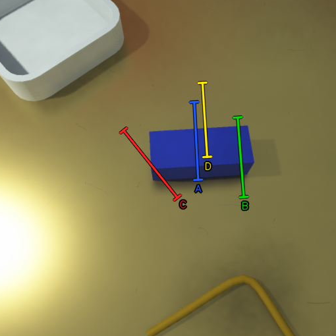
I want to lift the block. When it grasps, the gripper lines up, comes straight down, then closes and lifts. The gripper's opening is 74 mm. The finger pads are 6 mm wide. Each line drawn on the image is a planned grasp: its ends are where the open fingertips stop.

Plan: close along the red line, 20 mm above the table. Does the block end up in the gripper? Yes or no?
No
